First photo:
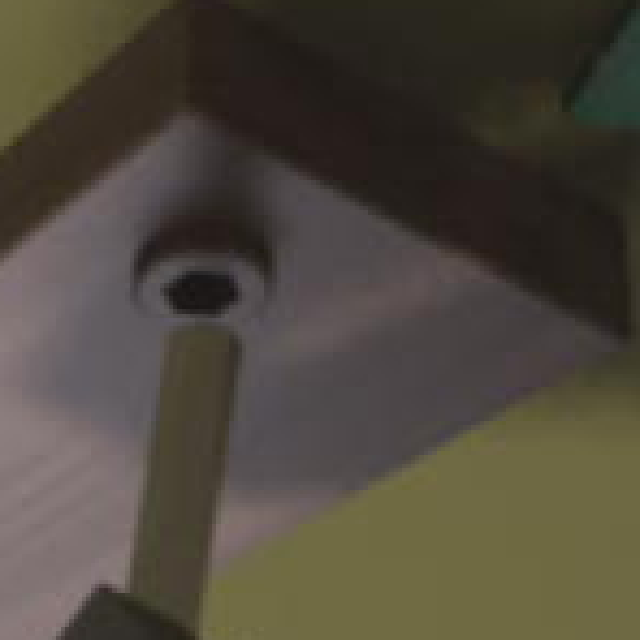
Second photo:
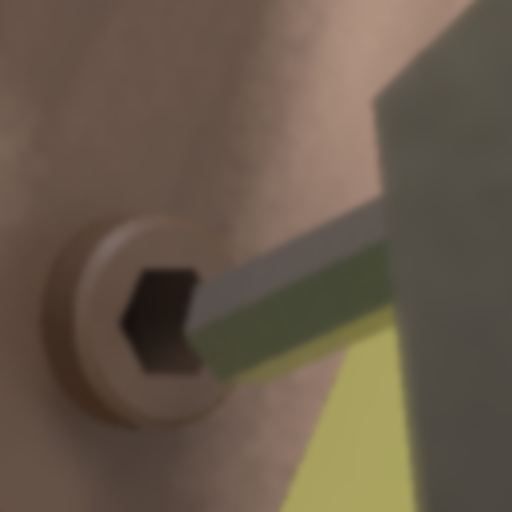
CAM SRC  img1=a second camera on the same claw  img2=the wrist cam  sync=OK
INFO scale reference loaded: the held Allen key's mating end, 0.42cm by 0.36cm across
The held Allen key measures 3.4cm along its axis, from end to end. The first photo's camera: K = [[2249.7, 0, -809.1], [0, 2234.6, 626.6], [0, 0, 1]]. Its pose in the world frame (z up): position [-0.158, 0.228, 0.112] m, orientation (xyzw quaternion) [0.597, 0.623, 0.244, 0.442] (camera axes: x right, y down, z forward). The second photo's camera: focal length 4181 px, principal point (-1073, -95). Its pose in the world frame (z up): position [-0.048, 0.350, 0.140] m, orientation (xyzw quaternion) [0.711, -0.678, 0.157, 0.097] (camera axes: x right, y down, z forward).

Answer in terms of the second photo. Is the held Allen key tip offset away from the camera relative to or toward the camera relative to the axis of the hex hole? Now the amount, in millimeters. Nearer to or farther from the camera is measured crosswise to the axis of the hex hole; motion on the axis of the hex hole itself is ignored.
0.3 mm toward

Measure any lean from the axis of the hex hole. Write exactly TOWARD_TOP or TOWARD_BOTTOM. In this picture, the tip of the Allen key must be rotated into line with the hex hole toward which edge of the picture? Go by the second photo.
TOWARD_TOP

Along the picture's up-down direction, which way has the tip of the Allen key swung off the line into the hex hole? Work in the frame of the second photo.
Downward

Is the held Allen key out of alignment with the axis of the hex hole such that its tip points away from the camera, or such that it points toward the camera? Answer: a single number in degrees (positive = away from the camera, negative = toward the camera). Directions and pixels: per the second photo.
-1

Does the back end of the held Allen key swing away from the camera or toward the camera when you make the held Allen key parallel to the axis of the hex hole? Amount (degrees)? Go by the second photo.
1° toward
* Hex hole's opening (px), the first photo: (201, 293)
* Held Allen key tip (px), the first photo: (206, 334)
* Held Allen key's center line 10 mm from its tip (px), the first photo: (181, 492)
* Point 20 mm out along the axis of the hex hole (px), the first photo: (187, 563)
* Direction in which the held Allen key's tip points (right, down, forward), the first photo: [0.23, -0.95, 0.19]
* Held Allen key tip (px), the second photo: (227, 337)
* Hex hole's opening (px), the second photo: (170, 322)
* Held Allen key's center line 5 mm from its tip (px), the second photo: (317, 294)
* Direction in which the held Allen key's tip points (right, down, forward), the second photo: [-0.37, 0.39, 0.85]
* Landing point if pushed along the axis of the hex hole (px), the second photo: (164, 334)
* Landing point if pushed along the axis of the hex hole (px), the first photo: (208, 289)
